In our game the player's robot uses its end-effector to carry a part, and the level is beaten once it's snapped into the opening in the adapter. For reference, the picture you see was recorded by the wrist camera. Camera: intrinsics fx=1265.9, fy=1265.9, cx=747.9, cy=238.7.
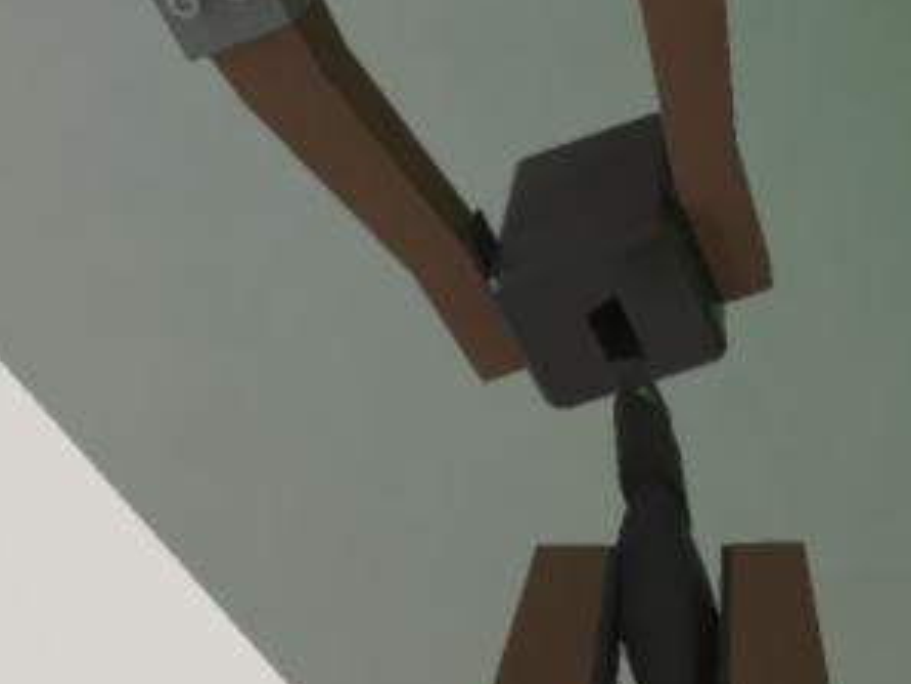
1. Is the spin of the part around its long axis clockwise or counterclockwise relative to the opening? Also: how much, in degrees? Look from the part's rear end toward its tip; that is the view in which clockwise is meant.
Counterclockwise, 1°
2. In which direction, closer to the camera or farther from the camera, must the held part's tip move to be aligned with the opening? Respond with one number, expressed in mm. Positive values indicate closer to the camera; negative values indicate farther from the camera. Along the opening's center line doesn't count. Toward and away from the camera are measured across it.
-2
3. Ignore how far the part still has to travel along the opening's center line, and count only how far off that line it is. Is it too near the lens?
Yes
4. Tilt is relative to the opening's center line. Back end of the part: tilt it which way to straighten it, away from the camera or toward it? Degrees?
Away from the camera, 2°
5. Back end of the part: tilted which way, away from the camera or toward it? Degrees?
Toward the camera, 2°
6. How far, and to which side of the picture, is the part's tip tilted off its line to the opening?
5° to the left
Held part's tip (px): (642, 388)
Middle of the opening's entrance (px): (614, 333)
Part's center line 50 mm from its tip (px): (671, 631)
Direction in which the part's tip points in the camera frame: [-0.14, -0.46, 0.87]
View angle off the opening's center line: 34°
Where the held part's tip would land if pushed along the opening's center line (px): (643, 323)
